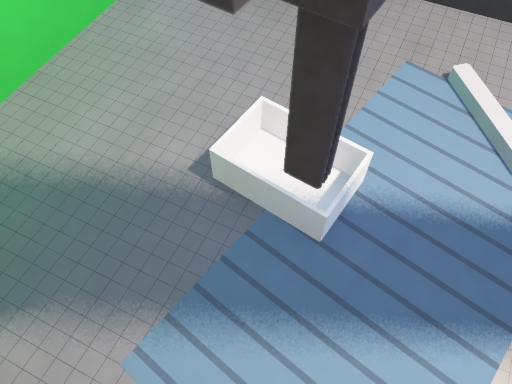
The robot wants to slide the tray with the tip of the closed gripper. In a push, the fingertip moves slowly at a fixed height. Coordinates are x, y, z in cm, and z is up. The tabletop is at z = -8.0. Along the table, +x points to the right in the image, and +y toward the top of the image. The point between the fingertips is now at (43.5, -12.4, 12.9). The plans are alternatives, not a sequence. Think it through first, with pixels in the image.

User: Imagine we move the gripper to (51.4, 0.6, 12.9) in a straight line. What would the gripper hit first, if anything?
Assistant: Path of the gripper's tip: (306, 172) to (419, 4)
Height above the table: 20.9 cm to 20.9 cm
Nothing is in the way.
Answer: Nothing

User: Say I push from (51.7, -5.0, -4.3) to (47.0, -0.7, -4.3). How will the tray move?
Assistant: Center of mass: (289, 169)
Path: (374, 218) to (318, 178)
Looking along the push, its line passes 0.1 cm left of the center of mass.
That leaves almost no lever to turn it.
Answer: It slides along with almost no turn.

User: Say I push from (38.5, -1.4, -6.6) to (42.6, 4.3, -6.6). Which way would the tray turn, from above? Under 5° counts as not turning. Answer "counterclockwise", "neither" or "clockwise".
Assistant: Center of mass: (289, 169)
Path: (229, 197) to (269, 152)
Looking along the push, its line passes 3.0 cm left of the center of mass.
Pushing on the left turns it clockwise.
Answer: clockwise

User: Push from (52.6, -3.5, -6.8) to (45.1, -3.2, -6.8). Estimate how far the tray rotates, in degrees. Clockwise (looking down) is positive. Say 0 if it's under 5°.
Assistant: Center of mass: (289, 169)
Path: (375, 216) to (297, 214)
Looking along the push, its line passes 5.1 cm left of the center of mass.
Pushing on the left turns it clockwise.
Answer: 25

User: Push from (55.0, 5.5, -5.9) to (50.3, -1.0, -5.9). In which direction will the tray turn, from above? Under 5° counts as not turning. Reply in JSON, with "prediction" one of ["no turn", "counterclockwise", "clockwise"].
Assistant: Center of mass: (289, 169)
Path: (386, 138) to (350, 190)
Looking along the push, its line passes 6.4 cm left of the center of mass.
Pushing on the left turns it clockwise.
Answer: {"prediction": "clockwise"}

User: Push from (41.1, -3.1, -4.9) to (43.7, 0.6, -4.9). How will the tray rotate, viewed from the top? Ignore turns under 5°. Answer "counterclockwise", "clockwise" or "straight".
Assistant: Center of mass: (289, 169)
Path: (255, 204) to (282, 171)
Looking along the push, its line passes 0.1 cm right of the center of mass.
That leaves almost no lever to turn it.
Answer: straight
